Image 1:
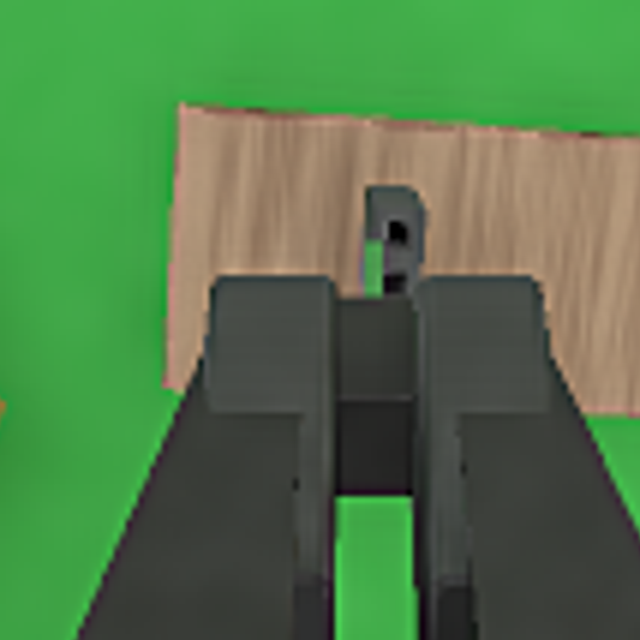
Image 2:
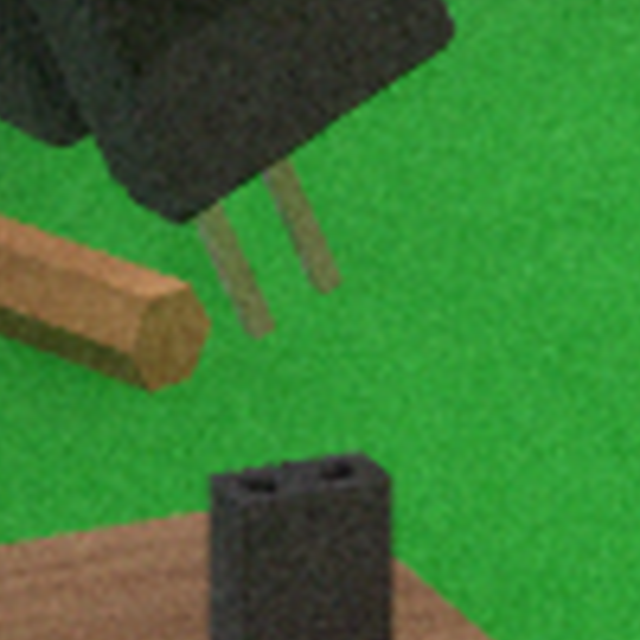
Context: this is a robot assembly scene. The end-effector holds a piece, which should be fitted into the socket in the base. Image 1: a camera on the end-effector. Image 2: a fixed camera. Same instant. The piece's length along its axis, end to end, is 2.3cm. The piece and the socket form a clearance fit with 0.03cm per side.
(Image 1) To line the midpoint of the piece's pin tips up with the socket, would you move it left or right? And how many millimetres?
right, 3 mm
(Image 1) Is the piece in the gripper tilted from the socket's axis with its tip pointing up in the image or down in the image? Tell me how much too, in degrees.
up, 23°
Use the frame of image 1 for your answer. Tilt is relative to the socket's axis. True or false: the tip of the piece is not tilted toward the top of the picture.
False
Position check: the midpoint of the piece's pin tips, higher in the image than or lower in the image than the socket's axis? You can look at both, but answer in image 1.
higher
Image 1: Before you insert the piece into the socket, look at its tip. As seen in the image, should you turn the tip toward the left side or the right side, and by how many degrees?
The left side, 3 degrees
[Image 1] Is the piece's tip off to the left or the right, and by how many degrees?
The right, 3°
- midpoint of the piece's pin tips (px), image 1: [372, 272]
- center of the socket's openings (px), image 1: [396, 258]
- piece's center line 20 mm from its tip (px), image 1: [374, 423]
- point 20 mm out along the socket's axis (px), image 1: [416, 314]
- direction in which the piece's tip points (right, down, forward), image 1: [0.01, -0.60, 0.80]
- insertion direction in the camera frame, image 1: [-0.05, -0.23, 0.97]
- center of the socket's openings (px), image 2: [301, 477]
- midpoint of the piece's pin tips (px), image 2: [294, 307]
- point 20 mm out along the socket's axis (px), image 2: [303, 159]
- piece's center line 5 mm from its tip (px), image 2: [263, 239]
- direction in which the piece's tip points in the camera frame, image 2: [0.37, 0.71, 0.60]
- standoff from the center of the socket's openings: 10 mm
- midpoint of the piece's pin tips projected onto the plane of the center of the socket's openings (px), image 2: [293, 457]
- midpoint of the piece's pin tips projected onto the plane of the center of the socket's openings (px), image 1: [366, 248]
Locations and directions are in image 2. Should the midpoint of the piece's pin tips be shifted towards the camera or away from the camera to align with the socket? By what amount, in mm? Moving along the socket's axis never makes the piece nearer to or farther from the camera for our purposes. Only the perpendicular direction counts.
towards, 3 mm
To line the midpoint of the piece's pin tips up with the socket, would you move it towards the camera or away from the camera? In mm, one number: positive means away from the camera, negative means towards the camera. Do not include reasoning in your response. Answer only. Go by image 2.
-3
